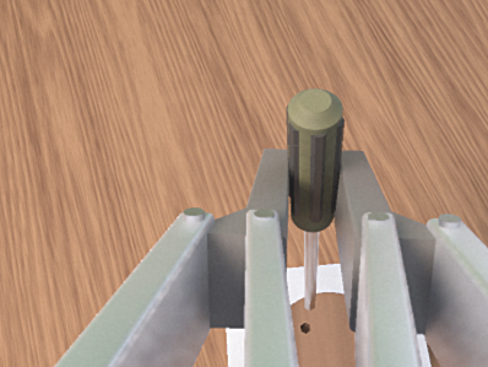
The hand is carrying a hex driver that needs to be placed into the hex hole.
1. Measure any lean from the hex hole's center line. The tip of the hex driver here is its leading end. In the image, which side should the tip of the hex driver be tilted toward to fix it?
Left
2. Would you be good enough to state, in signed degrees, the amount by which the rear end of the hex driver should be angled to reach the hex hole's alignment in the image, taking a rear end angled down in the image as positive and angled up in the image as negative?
+8.0°
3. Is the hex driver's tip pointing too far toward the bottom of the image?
Yes
